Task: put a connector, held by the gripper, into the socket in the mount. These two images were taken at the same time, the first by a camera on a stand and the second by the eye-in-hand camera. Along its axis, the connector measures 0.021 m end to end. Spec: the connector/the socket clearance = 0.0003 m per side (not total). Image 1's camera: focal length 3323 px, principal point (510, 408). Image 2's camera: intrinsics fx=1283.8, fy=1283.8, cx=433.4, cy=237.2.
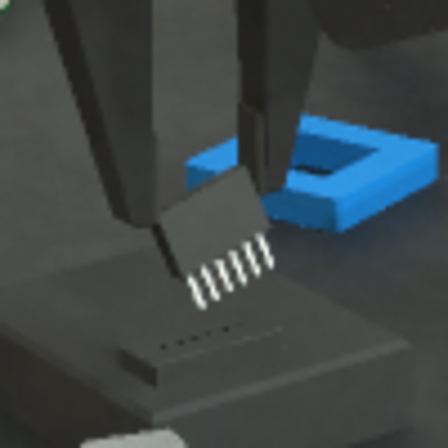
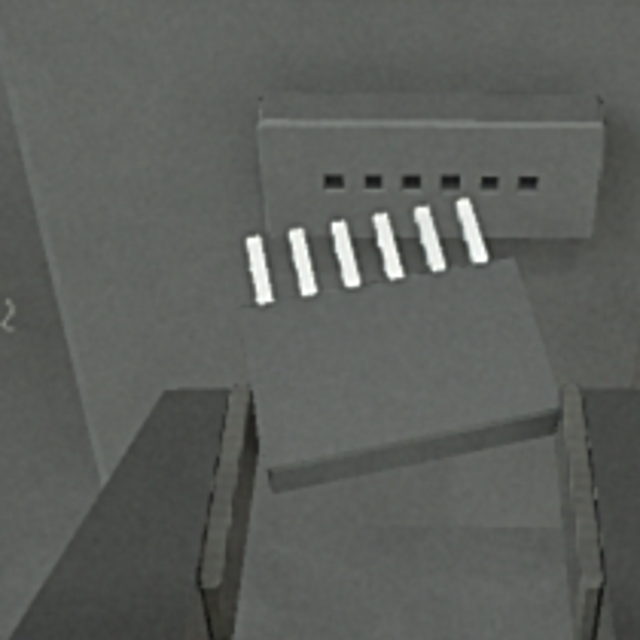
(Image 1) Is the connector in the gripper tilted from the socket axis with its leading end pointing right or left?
right
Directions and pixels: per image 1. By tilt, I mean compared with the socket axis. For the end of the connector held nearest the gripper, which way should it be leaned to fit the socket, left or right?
right
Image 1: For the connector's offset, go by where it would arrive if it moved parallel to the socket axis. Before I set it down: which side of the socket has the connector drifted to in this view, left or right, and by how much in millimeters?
Right, 7.1 millimeters
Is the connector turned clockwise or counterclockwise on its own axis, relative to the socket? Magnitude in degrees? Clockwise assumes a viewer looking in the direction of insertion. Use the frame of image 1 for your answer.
1° counterclockwise
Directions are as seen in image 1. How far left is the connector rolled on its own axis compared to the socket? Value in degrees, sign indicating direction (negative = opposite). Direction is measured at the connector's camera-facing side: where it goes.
-1
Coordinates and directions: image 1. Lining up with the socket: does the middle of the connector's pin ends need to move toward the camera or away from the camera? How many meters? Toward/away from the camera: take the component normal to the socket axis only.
0.0001 m toward
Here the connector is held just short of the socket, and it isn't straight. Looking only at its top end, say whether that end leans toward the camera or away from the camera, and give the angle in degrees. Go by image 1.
Away from the camera, 6°
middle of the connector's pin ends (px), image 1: (236, 286)
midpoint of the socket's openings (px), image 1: (201, 335)
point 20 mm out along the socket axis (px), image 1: (198, 240)
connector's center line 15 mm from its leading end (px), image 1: (207, 217)
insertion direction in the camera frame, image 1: [-0.01, 0.91, 0.41]
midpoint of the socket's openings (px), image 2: (431, 184)
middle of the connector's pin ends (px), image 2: (359, 222)
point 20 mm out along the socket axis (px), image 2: (431, 339)
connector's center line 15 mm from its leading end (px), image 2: (399, 381)
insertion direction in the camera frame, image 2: [0.00, -0.64, 0.77]
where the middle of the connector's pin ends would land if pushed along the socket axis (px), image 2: (364, 148)
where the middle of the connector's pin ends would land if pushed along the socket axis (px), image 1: (237, 334)
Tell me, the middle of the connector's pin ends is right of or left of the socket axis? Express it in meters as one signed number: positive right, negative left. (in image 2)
-0.0061
